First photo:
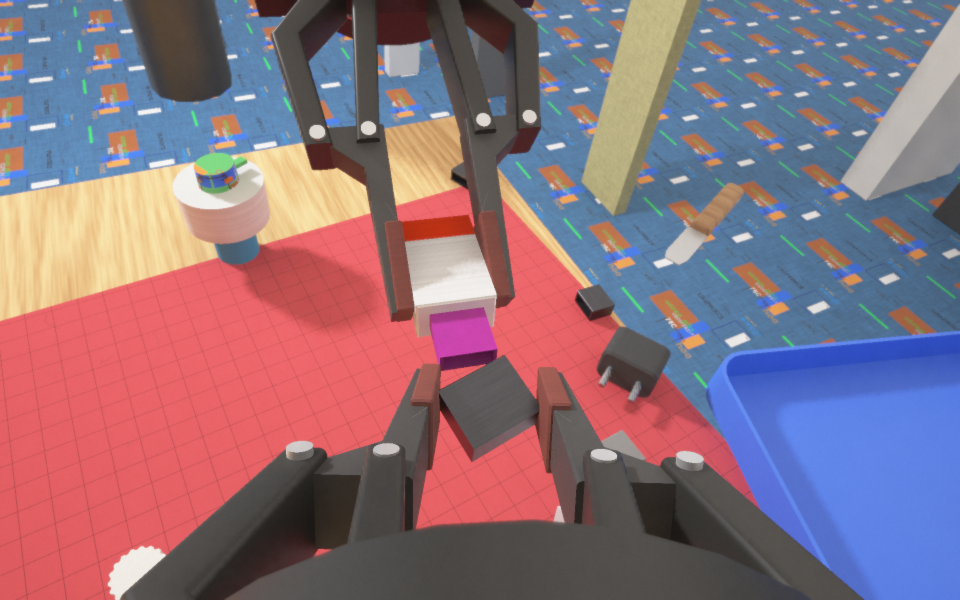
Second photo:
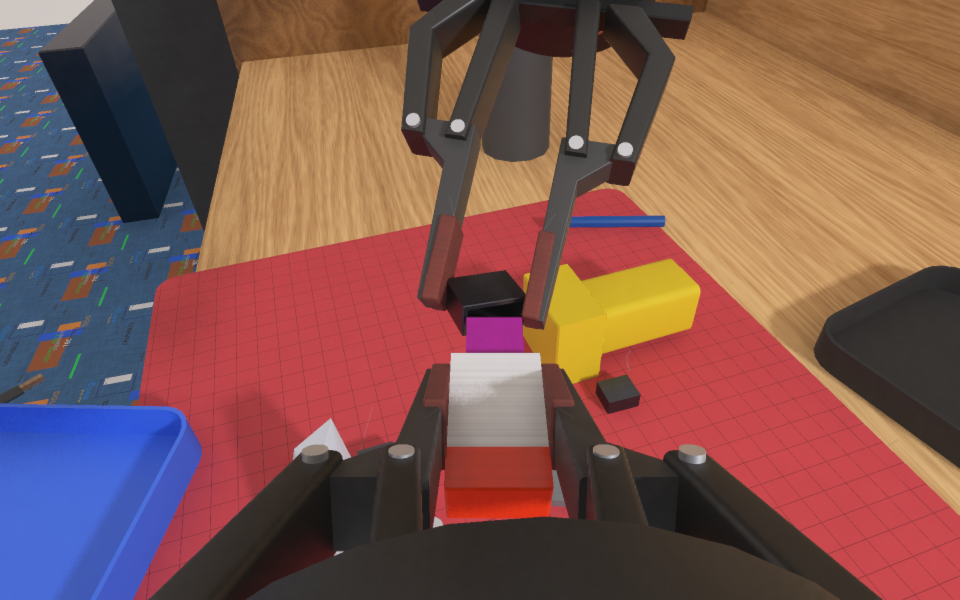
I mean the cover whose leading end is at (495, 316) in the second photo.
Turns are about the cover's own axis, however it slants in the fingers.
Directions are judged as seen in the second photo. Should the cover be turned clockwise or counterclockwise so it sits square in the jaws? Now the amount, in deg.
Clockwise, 3°
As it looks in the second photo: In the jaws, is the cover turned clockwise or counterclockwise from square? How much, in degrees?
Counterclockwise, 3°
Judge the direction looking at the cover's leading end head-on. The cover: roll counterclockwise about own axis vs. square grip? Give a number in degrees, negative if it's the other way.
3
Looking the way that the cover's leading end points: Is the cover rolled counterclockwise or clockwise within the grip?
Clockwise
